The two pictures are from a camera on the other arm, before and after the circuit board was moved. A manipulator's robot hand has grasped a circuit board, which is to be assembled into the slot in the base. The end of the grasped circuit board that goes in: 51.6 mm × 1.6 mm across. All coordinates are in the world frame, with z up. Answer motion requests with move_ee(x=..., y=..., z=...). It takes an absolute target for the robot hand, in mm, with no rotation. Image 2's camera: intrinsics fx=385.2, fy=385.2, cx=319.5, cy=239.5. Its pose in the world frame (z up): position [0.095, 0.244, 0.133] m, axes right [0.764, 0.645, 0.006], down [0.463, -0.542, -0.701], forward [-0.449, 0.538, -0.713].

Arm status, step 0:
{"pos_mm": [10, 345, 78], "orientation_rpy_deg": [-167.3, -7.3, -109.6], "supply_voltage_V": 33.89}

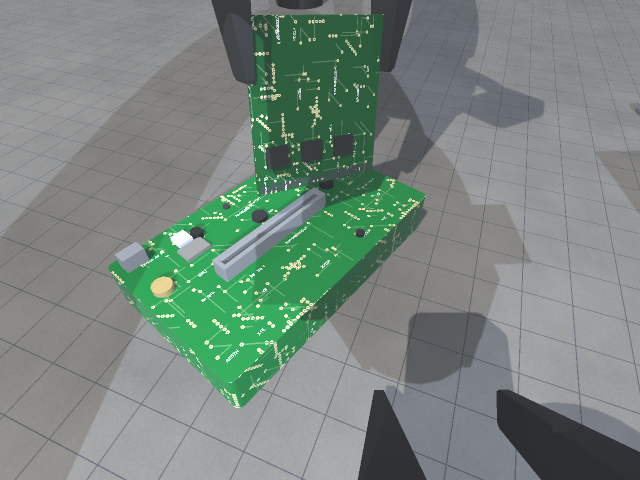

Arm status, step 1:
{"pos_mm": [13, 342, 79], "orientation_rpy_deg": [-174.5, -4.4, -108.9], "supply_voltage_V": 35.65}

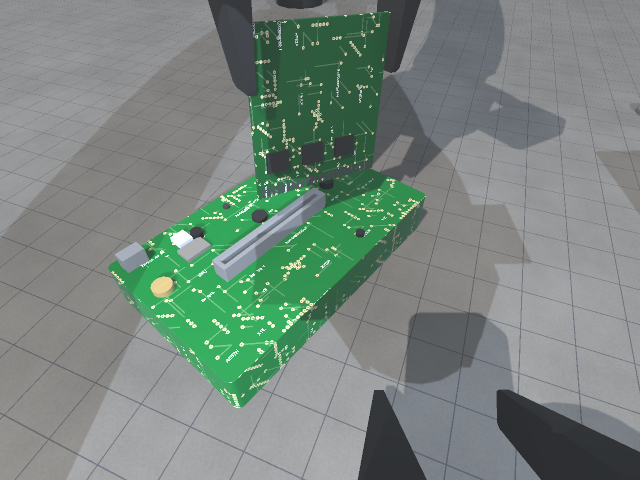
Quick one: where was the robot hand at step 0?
[10, 345, 78]
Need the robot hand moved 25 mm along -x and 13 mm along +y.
move_ee(x=-12, y=355, z=79)
